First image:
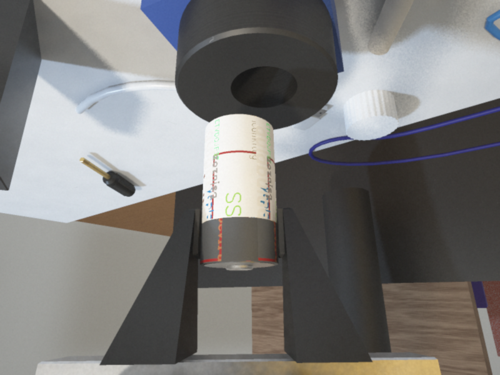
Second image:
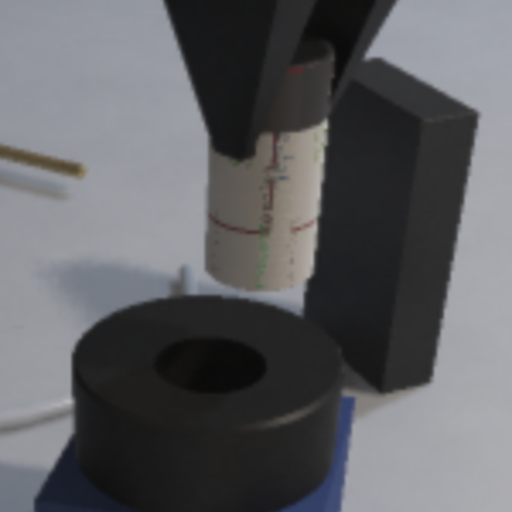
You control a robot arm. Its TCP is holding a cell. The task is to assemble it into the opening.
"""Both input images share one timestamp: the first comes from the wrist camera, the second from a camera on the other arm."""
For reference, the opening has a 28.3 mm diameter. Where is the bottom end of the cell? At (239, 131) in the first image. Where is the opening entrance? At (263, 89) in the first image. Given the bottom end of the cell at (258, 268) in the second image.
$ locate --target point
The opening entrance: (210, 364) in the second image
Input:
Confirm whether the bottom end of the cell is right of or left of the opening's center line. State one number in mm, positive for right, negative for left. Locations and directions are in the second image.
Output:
10.4
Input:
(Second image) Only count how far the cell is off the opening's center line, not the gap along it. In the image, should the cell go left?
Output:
Yes
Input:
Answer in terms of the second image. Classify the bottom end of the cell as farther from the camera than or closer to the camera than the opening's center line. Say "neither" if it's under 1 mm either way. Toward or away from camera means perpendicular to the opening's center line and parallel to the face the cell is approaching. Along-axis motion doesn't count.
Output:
farther
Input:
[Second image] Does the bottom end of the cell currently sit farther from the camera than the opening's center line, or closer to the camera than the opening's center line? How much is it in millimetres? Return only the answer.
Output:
5.4 mm farther
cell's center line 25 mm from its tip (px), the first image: (239, 193)
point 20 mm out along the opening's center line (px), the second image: (213, 290)
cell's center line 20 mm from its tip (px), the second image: (264, 186)
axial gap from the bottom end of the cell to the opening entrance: 23.4 mm
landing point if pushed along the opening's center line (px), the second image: (252, 355)
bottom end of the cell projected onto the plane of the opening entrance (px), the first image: (239, 80)
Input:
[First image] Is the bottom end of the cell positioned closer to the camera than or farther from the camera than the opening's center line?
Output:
closer
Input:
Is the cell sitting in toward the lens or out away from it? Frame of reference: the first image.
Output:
in
